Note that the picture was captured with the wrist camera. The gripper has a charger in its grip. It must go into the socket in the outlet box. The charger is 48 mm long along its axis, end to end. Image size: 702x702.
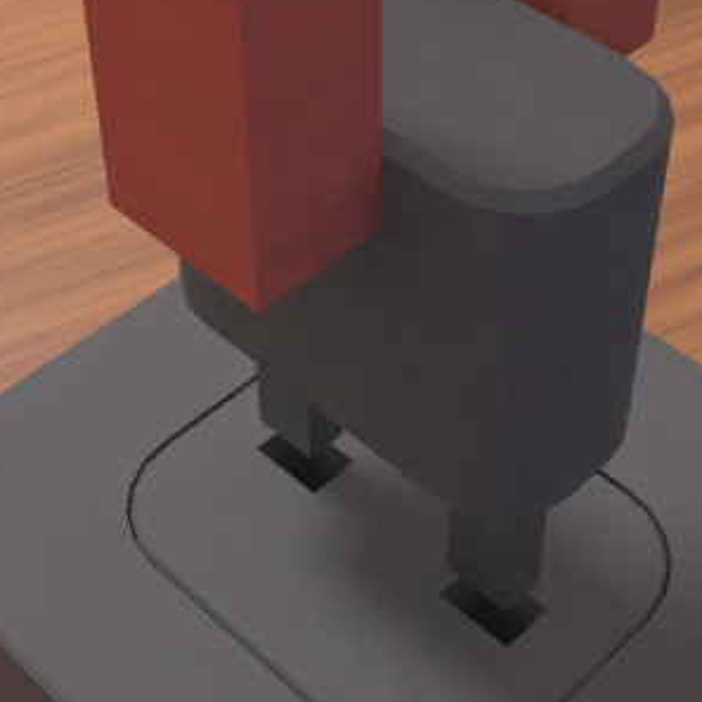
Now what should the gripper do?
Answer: It's lined up and straight, so push it straight in.
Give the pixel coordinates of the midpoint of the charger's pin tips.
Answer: x=392, y=501
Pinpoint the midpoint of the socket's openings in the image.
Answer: x=395, y=525
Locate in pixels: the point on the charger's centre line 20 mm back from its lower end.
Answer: x=395, y=334
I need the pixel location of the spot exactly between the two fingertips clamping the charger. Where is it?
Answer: x=398, y=138
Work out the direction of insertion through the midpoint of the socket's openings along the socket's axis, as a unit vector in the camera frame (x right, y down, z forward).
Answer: [-0.01, 0.76, 0.65]
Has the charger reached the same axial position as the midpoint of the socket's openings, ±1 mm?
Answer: no
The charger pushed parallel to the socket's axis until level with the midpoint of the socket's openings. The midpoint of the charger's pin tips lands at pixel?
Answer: x=392, y=525
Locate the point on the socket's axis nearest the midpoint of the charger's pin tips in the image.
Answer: x=395, y=500
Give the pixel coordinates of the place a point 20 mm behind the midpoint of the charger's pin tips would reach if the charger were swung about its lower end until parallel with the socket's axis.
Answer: x=395, y=334
